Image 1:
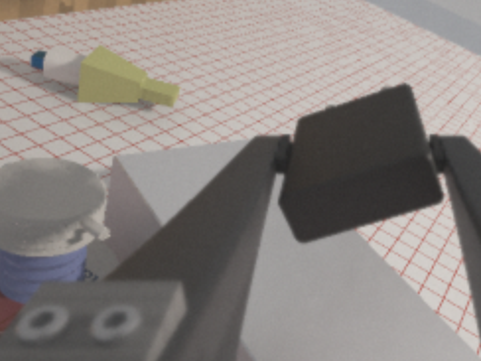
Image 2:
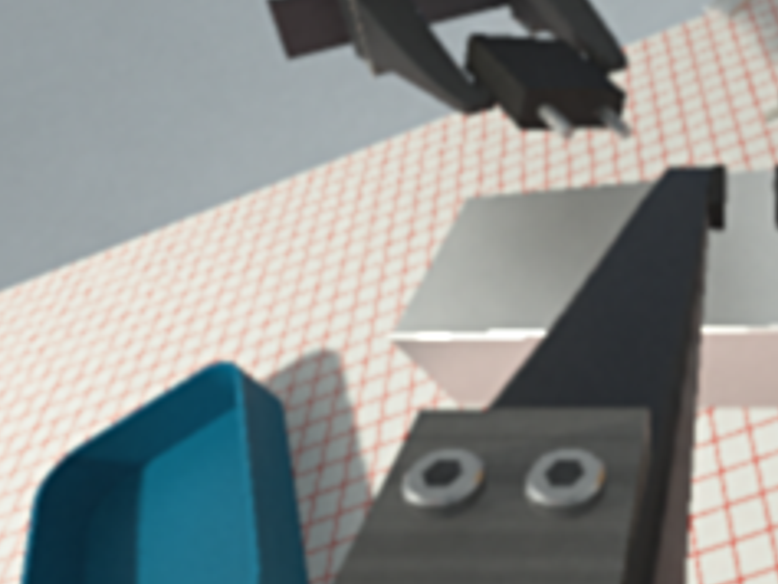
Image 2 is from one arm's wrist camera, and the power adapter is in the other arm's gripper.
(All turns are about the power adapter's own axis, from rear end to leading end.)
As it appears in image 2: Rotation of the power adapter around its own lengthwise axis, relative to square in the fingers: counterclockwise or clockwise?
clockwise
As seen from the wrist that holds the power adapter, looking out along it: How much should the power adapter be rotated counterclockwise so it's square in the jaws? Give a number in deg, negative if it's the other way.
-19
